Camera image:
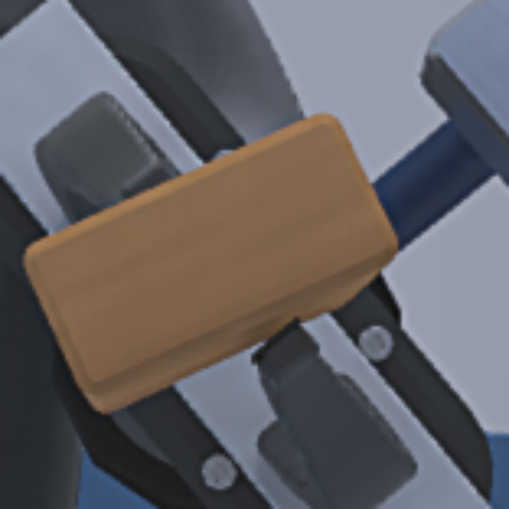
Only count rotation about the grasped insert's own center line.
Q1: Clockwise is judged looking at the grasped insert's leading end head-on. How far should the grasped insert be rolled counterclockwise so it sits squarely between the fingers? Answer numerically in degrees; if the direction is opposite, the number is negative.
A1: 15
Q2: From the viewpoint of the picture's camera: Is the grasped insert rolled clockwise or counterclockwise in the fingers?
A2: clockwise
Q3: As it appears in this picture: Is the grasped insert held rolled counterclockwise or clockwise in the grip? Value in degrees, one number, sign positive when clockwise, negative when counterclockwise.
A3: 15
